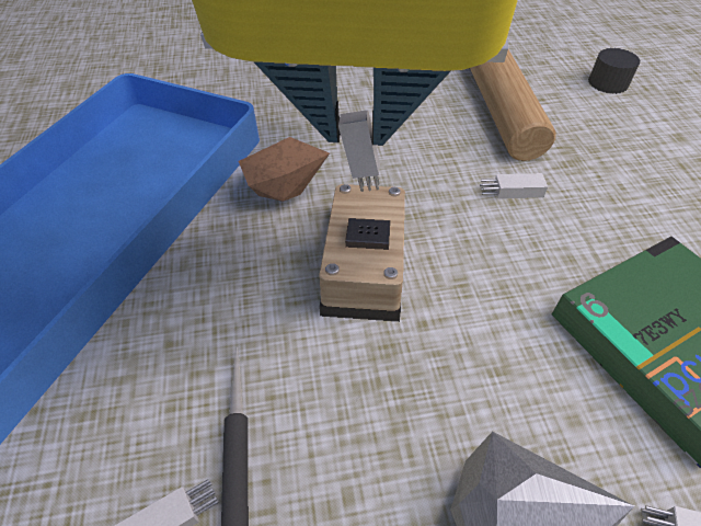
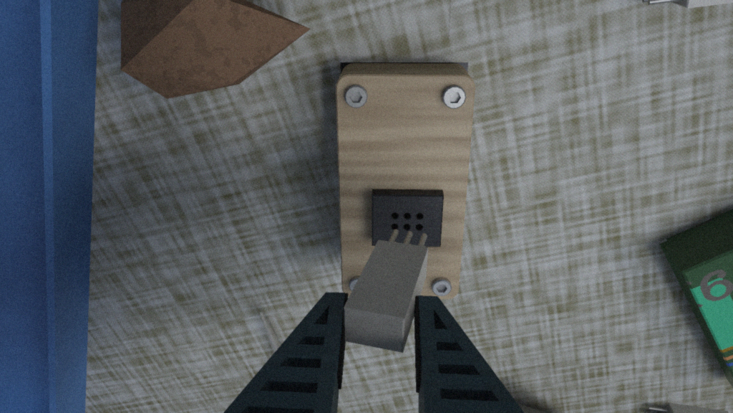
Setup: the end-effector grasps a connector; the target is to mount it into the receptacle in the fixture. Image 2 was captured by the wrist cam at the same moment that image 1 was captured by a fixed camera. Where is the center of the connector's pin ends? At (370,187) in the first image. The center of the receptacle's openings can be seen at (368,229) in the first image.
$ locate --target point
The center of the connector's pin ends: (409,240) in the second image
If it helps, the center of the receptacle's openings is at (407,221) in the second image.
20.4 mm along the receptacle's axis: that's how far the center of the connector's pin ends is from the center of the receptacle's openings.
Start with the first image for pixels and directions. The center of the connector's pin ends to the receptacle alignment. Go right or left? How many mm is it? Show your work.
Leading end at (370,187), receptacle at (368,229)
Gap along the axis ≈ 20.4 mm
Pushed straight in, it lands at (369,222)
Its miss has a component of 0.4 px right
Scale that way ≈ 2.13 px/mm
Offset = 0.4 / 2.13 = 0.2 mm
Answer: 0.2 mm left

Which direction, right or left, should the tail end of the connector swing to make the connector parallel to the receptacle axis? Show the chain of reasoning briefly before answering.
Leading end at (370,187)
30 mm back along its center line: (355,128)
If it were straight, that would be at (372,126)
The difference has a component of 16.6 px left
At about 2.49 px/mm, that's 16.6 / 2.49 = 6.7 mm
Its tail end leans asin(6.7 / 30) = 13° that way, so its leading end points right
Answer: right

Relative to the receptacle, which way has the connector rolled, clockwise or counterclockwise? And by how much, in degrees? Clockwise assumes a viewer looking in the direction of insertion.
1 deg clockwise

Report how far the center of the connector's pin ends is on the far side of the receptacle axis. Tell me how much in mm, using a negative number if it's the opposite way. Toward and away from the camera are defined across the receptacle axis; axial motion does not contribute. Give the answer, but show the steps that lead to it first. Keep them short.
The first image: leading end at (370,187), receptacle at (368,229)
The second image: leading end at (409,240), receptacle at (407,221)
Let g be the gap along the axis, d the offset away from the first image's camera, and s the offset to the right in the first image
s ≈ 0.2 mm
In the first image it looks 18.8 mm out along the axis: 0.75 g + 0.66 d = 18.8
In the second image it looks 4.5 mm out along the axis: 0.45 g - 0.89 d + 0.03 s = 4.5
Solving: g = 20.4 mm, d = 5.3 mm
Answer: +5.3
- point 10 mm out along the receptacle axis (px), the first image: (368,213)
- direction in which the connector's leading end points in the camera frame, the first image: [0.22, 0.69, 0.69]
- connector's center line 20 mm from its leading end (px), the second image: (391,285)
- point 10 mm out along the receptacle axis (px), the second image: (408,238)
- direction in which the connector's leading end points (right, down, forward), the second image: [0.27, -0.42, 0.87]
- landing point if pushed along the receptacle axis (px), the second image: (407,205)

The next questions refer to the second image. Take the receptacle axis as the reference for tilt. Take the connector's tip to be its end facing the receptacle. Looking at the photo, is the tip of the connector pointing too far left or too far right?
It's pointing too far right.

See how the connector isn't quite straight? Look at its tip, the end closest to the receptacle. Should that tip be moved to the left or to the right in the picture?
Left

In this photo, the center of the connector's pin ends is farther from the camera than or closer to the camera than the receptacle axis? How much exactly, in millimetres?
5.1 mm closer

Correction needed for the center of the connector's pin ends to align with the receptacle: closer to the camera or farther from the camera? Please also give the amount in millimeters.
5.1 mm farther
